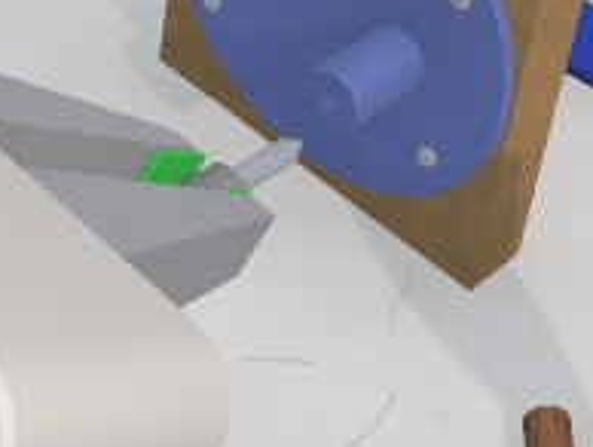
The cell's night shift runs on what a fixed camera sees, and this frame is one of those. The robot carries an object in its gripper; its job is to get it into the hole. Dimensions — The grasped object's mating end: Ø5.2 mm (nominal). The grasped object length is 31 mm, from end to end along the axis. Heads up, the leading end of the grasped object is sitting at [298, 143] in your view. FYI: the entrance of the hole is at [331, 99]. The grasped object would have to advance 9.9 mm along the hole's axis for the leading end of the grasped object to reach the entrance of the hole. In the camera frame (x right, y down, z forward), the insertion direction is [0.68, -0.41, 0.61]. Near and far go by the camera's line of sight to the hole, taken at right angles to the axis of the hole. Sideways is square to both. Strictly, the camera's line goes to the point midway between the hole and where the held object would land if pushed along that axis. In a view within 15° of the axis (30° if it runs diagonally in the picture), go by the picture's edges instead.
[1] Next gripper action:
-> Tilt the object's tail end 2 deg toward the bottom of the picture, pivoting on its leading end. Move the object 3.3 mm toward the top of the picture and 2.6 mm toward the viewer. Then slide it straight in.
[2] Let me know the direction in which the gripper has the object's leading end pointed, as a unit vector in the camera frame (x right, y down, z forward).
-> [0.71, -0.39, 0.59]
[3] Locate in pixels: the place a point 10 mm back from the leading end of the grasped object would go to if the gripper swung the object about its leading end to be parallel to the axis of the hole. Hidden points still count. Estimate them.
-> [261, 168]
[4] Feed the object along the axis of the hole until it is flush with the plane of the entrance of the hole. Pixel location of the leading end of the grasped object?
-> [334, 119]
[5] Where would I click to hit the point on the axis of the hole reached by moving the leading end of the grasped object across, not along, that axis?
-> [295, 124]
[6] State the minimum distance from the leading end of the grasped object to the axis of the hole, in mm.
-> 4.2
